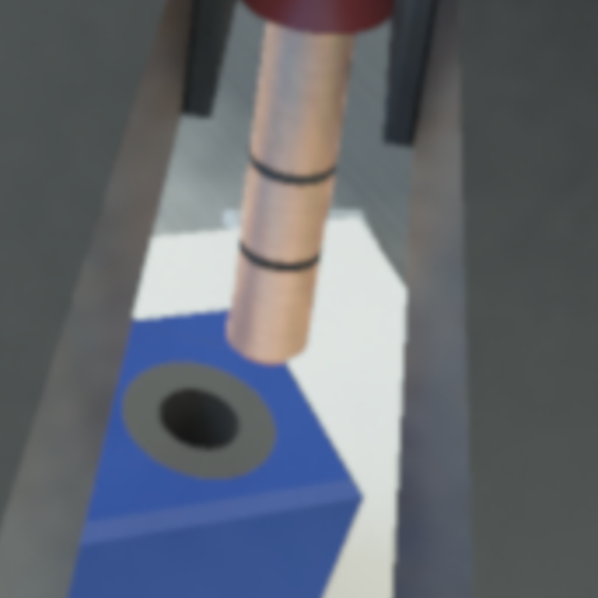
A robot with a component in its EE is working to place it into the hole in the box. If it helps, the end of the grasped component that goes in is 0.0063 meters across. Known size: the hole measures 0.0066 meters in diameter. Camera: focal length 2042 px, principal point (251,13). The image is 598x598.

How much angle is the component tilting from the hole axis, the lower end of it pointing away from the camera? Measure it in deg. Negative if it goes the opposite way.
-5.0
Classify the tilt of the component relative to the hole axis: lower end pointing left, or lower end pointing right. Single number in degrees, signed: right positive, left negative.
9.4
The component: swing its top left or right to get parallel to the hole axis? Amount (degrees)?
Right, 9.4 deg
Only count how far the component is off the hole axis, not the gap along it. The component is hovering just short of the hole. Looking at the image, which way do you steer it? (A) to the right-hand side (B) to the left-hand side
B
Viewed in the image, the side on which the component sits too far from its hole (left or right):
Right
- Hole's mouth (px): (199,419)
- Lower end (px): (266,347)
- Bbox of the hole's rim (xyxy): [158, 388, 239, 450]
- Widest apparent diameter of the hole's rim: 84 px
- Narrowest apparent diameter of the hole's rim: 58 px
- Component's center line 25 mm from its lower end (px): (306,61)
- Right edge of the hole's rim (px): (238,433)
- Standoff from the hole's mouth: 8.1 mm
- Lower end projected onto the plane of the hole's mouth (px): (240,420)
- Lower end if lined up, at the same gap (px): (224,344)
